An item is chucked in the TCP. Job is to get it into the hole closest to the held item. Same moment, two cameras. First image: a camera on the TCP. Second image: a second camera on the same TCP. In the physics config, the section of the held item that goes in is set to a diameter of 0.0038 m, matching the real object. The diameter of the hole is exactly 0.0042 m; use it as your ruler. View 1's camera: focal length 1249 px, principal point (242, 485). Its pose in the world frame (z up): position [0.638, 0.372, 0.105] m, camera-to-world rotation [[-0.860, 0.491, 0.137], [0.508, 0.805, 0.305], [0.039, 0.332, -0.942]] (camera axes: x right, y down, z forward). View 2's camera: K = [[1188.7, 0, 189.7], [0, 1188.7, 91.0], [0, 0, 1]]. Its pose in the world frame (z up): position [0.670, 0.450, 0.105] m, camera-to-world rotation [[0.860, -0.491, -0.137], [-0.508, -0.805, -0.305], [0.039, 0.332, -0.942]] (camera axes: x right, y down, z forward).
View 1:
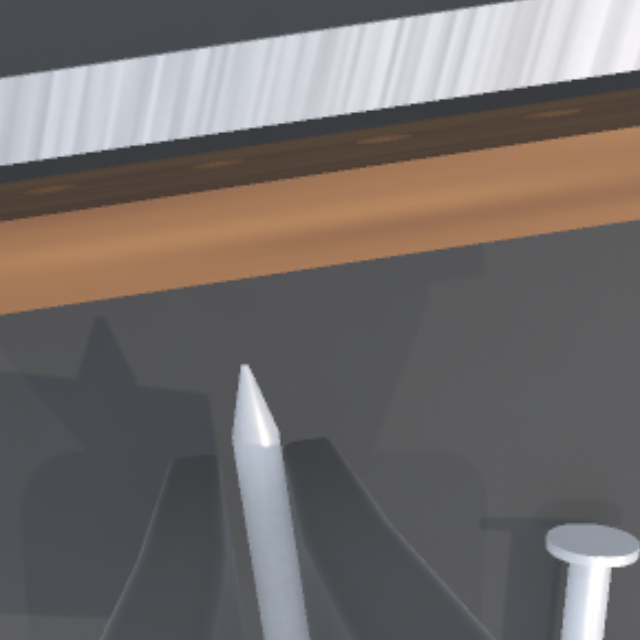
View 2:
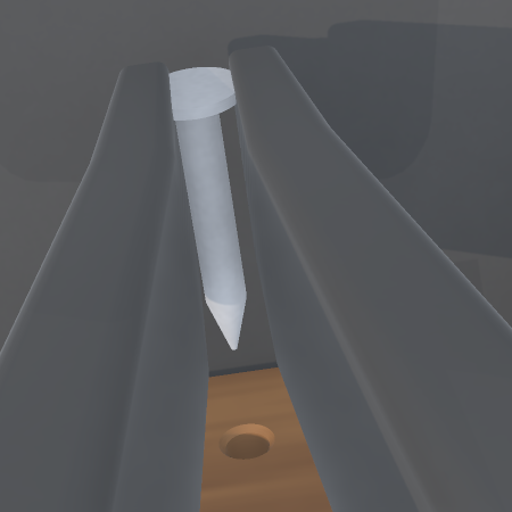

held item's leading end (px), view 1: (244, 364)
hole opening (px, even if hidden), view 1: (228, 240)
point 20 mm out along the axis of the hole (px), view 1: (263, 484)
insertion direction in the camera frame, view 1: [-0.14, -0.93, -0.33]
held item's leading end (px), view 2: (234, 347)
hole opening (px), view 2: (246, 441)
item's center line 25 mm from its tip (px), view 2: (195, 109)
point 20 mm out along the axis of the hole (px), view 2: (219, 256)
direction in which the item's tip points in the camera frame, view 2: [0.15, 0.90, 0.41]
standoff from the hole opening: 1.00 cm
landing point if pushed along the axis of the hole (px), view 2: (247, 437)
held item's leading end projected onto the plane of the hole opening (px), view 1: (226, 239)

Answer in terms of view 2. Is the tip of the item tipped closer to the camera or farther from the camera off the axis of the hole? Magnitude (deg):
farther, 5°

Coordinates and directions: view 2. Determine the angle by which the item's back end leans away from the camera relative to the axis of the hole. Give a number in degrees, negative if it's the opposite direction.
-5

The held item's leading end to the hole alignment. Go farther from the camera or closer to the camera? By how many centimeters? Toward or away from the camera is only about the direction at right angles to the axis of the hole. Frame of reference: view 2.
closer, 0.06 cm
